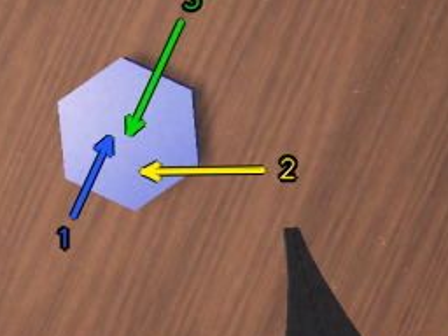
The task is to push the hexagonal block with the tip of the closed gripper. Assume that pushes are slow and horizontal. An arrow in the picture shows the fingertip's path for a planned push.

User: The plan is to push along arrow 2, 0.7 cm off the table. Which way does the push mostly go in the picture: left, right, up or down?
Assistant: left

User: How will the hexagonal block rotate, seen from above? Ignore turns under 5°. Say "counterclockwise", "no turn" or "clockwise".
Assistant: clockwise
